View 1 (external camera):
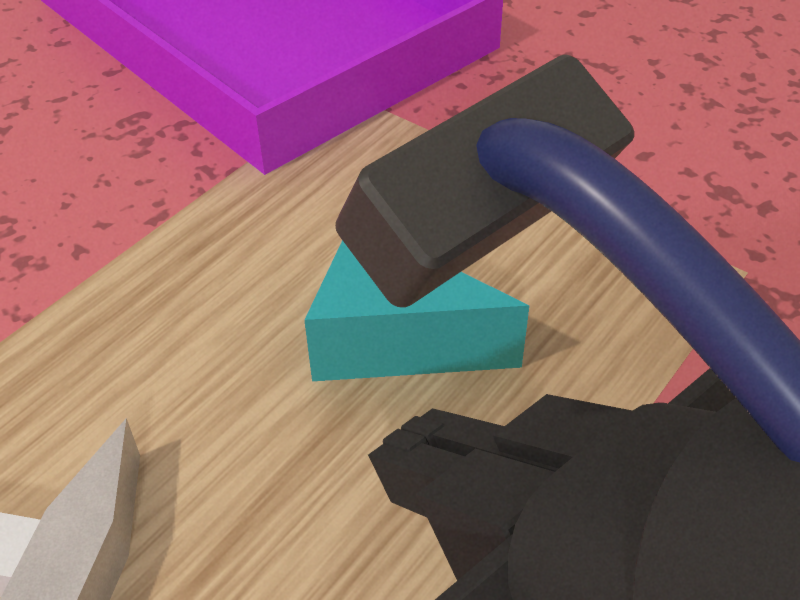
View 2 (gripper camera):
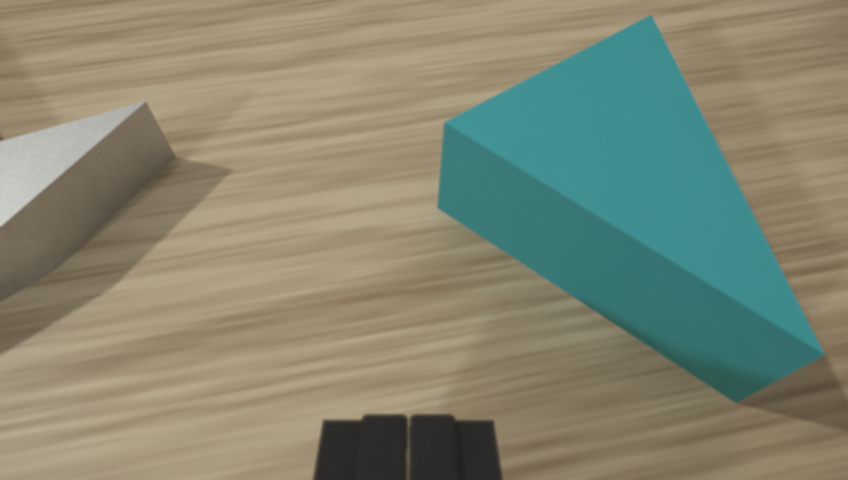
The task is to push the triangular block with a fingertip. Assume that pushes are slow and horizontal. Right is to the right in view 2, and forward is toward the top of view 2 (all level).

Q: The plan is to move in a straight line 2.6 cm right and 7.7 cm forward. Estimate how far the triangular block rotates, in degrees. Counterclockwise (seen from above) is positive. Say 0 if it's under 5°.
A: -46

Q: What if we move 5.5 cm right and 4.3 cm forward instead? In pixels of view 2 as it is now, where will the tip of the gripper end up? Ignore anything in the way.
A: (697, 227)

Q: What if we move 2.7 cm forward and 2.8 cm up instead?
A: (410, 230)

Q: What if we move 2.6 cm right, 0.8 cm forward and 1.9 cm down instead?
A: (542, 433)
